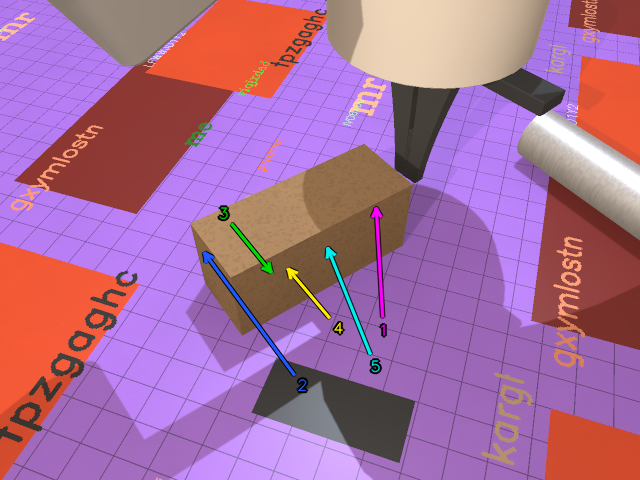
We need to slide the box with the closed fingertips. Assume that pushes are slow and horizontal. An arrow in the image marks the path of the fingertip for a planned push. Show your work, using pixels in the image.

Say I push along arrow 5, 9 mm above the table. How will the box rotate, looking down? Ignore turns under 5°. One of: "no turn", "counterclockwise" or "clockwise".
Center of mass: (305, 235)
Path: (370, 353) to (327, 248)
Looking along the push, its line passes 10 mm right of the center of mass.
Pushing on the right turns it counterclockwise.
Answer: counterclockwise
